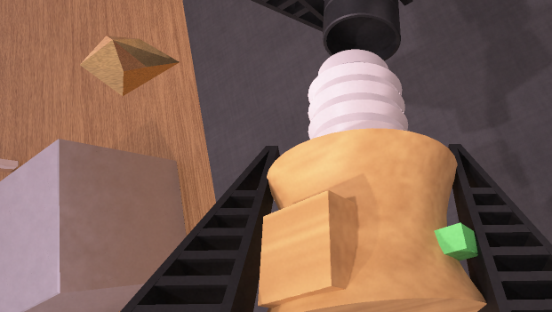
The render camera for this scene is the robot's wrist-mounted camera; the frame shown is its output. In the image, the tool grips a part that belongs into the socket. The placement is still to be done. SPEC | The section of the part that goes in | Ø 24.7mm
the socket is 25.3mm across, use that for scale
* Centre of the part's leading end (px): [353, 74]
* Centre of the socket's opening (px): [361, 42]
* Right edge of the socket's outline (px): [396, 42]
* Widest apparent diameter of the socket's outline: 70 px
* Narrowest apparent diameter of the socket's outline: 47 px
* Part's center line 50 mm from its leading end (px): [365, 207]
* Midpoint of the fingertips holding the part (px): [363, 151]
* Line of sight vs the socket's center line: 49 degrees
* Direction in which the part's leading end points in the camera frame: [-0.09, -0.83, 0.55]
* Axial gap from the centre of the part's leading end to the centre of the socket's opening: 13 mm
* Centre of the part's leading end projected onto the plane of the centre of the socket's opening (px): [353, 45]
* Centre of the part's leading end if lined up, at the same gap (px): [361, 71]
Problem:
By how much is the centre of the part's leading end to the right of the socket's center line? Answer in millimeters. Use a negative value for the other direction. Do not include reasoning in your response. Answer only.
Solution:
-3
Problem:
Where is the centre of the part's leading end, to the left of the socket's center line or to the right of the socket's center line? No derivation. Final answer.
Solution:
Left
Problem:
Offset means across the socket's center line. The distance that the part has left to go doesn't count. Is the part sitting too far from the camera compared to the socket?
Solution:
Yes
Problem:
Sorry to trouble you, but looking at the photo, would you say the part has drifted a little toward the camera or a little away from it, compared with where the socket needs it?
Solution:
away
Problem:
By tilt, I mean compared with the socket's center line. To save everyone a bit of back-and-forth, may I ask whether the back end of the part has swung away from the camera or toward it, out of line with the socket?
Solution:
Toward
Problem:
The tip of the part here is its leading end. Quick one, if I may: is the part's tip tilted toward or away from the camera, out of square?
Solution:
Away
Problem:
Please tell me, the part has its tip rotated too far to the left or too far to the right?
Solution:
Too far to the left.
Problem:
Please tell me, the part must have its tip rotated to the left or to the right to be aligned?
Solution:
To the right.
